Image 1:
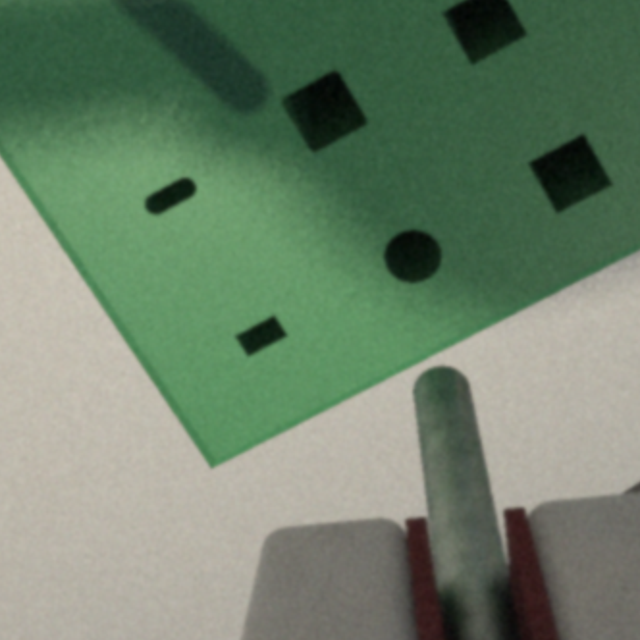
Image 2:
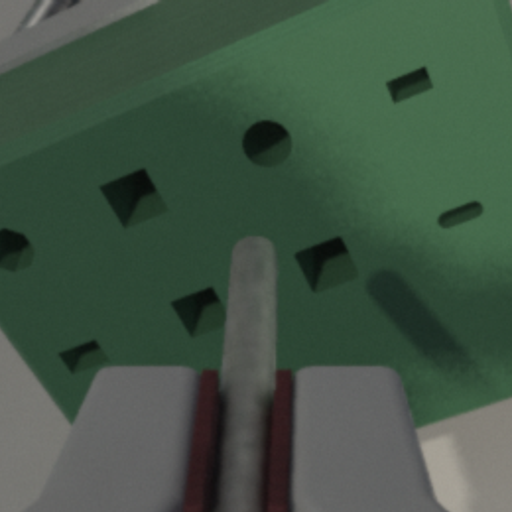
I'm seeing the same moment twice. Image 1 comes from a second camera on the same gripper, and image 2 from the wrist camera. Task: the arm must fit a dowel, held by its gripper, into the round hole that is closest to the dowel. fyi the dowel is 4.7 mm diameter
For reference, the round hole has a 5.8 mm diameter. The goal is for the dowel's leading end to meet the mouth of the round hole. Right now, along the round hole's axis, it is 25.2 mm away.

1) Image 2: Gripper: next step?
It's lined up and straight, so push it straight in.
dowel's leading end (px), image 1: (441, 391)
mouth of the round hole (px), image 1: (412, 256)
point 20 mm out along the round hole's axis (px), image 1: (431, 360)
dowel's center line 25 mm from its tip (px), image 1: (477, 611)
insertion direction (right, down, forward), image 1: [0.02, -0.24, 0.97]
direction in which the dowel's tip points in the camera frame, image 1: [0.03, -0.24, 0.97]
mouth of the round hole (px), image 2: (267, 144)
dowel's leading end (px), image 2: (255, 256)
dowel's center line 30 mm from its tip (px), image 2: (244, 448)
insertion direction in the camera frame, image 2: [0.00, -0.66, 0.75]
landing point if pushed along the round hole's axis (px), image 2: (263, 145)
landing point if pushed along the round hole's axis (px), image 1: (416, 254)
